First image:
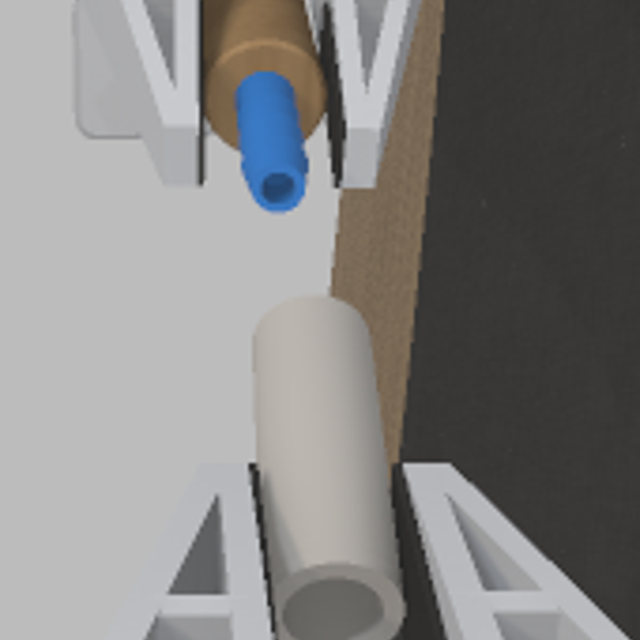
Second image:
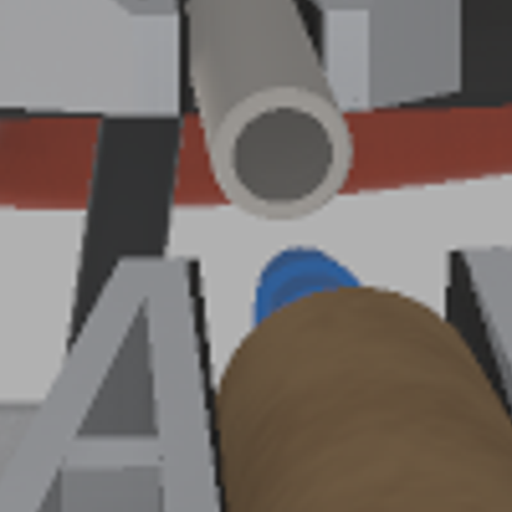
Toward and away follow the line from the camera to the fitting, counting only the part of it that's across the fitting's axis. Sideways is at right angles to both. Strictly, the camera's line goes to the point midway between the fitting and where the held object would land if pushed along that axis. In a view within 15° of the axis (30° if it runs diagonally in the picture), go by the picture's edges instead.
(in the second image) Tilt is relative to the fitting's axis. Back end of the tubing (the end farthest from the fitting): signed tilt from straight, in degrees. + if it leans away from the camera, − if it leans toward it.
-7.1°
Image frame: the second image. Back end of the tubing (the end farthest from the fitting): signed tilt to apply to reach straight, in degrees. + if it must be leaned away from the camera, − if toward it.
7.1°
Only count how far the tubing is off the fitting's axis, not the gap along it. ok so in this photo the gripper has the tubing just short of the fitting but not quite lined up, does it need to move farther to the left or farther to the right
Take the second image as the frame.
farther to the left
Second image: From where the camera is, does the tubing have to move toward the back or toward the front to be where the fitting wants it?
back
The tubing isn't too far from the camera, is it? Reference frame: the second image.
No, it isn't.
